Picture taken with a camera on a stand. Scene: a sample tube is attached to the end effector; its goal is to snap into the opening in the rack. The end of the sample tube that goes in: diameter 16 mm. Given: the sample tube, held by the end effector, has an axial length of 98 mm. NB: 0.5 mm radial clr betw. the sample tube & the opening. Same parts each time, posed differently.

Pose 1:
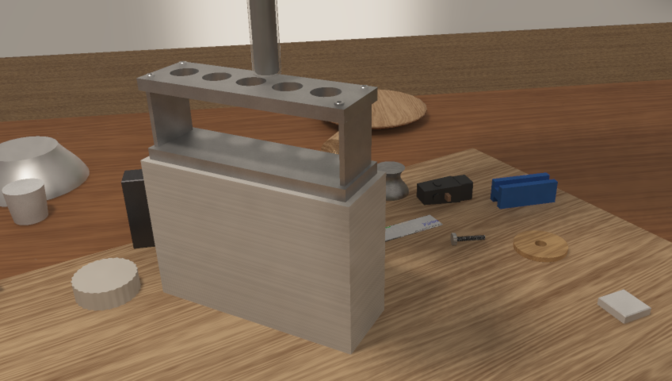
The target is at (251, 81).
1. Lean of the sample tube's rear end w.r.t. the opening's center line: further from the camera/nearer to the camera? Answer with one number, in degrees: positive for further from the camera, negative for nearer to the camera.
0
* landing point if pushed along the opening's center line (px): (267, 81)

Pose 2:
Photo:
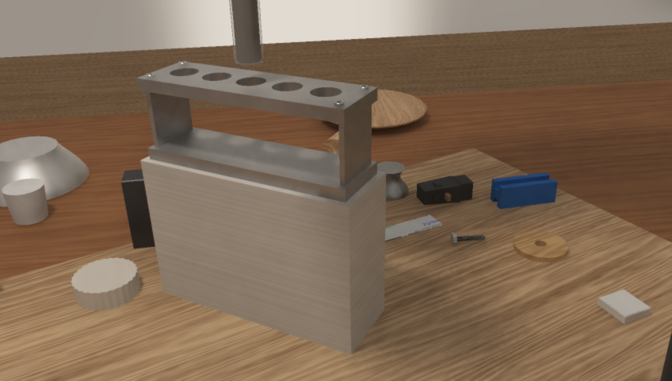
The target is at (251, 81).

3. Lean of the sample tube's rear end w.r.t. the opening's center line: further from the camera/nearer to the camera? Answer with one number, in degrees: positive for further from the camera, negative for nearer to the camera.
0
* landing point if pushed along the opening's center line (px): (250, 81)

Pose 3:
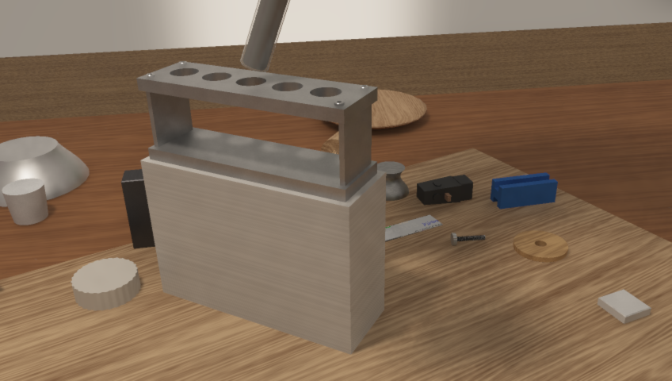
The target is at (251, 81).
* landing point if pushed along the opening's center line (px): (255, 81)
